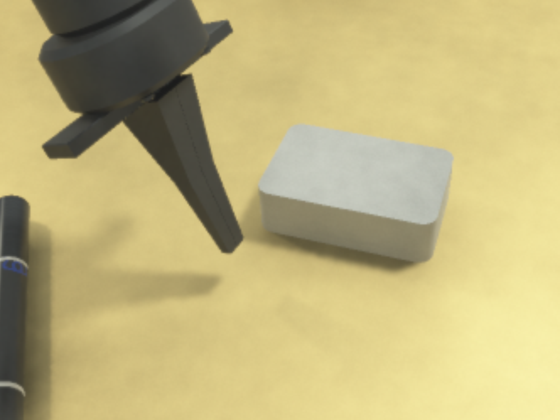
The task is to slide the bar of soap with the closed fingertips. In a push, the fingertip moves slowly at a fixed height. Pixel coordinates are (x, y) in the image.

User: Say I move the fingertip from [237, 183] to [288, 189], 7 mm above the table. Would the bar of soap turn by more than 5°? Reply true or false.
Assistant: false
